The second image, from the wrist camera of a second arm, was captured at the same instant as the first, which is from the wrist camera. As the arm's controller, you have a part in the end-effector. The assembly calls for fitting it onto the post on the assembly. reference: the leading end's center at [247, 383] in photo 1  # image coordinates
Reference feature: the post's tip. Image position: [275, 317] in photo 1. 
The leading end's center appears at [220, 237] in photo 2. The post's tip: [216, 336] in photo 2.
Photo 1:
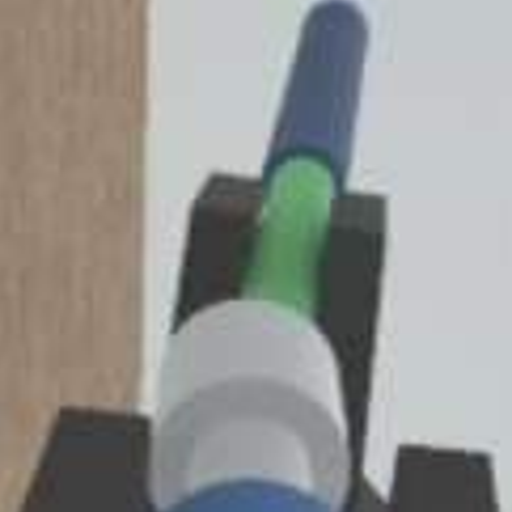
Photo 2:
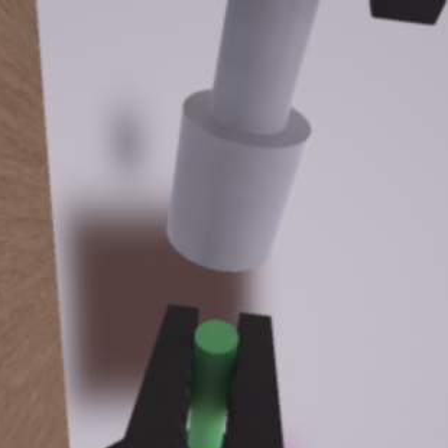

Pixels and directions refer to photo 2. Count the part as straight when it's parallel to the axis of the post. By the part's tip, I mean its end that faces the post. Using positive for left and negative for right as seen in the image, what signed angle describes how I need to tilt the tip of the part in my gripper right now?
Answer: -6°
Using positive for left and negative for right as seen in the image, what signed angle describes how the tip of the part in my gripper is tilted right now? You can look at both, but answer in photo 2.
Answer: 6°
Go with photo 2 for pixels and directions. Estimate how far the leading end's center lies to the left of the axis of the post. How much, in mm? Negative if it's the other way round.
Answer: +1
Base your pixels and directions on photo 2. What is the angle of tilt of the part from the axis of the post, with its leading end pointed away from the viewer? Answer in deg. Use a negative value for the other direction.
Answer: -5
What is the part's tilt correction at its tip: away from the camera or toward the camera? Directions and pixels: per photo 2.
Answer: The tip needs 5° away from the camera.
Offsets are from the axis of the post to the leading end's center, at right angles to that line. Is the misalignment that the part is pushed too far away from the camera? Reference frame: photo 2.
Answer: Yes
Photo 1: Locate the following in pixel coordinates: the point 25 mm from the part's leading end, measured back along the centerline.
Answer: [248, 495]
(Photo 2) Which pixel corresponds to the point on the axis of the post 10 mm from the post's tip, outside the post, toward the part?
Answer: [220, 300]
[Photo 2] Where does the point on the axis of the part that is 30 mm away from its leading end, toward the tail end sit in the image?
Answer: [264, 40]
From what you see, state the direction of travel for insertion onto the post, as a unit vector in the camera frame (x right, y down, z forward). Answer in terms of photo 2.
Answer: [-0.05, 0.63, 0.77]
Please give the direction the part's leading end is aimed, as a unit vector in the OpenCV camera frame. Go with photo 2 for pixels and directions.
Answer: [-0.16, 0.68, 0.72]
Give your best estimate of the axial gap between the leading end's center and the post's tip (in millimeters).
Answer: 22 mm
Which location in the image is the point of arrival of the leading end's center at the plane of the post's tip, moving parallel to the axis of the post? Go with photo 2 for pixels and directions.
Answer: [211, 326]
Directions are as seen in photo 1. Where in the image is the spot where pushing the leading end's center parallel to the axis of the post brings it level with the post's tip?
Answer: [267, 295]
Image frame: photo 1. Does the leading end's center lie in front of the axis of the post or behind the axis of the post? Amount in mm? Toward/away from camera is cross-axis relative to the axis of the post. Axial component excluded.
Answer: in front, 2 mm
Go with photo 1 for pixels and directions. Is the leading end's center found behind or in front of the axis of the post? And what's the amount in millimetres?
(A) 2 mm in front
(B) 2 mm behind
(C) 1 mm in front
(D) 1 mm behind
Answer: A
